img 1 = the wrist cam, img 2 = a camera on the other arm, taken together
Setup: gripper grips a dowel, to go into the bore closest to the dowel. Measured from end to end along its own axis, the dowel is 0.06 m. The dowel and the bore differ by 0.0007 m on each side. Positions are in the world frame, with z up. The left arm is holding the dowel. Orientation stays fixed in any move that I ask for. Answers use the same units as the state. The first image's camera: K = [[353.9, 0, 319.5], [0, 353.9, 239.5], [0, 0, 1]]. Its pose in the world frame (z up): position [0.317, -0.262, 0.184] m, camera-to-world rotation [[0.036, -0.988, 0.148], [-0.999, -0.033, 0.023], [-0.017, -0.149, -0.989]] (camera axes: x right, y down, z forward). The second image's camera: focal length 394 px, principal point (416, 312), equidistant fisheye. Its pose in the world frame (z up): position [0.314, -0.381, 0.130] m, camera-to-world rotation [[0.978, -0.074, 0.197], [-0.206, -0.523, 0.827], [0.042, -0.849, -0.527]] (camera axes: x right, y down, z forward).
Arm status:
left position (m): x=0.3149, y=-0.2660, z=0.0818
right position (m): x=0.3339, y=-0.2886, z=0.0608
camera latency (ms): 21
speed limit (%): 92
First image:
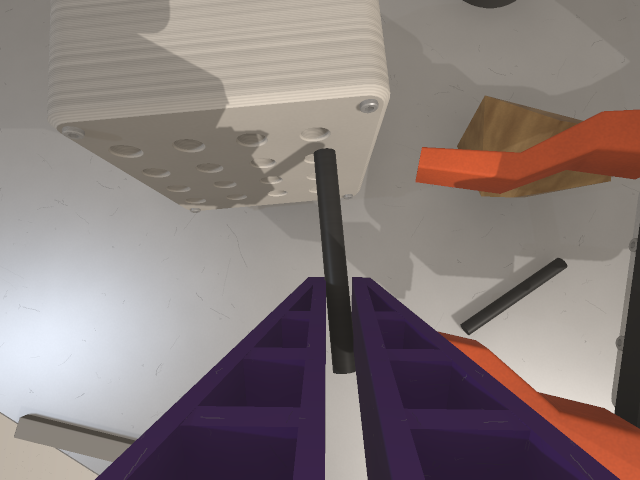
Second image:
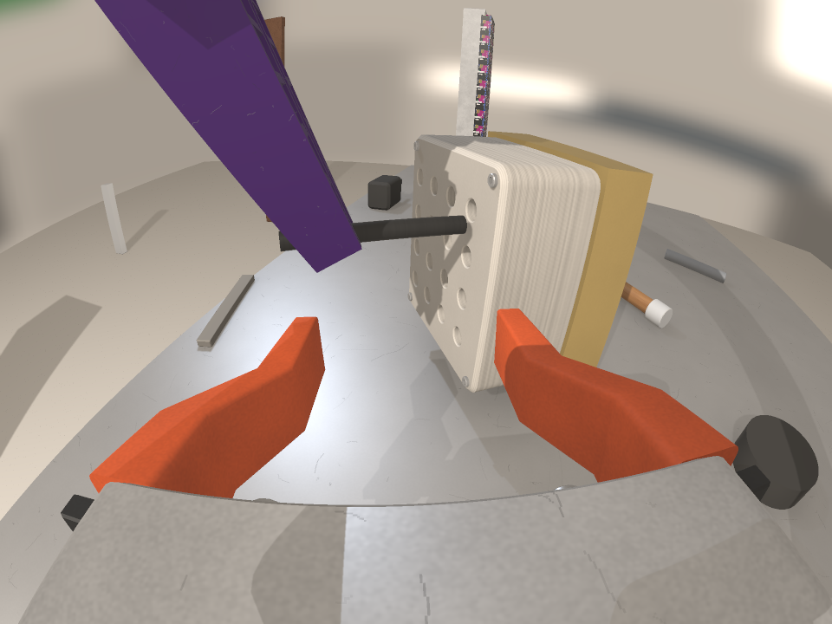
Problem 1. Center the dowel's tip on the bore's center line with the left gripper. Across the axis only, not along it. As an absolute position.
x=0.3146, y=-0.2637, z=0.0860

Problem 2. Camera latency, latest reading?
21 ms

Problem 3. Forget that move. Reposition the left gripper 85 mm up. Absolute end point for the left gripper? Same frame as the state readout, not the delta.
x=0.3149, y=-0.2660, z=0.1668
